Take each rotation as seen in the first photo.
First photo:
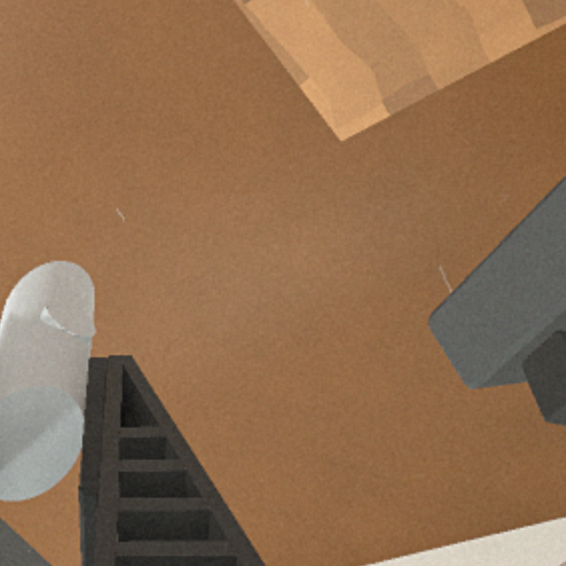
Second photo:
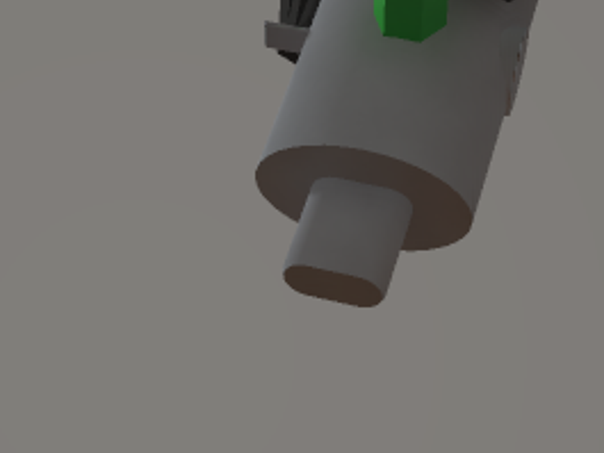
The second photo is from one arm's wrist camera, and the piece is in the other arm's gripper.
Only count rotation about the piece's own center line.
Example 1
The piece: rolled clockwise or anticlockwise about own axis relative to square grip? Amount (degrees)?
Clockwise, 31°
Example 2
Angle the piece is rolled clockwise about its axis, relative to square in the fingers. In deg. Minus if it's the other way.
31
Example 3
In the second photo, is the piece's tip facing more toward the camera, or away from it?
Toward
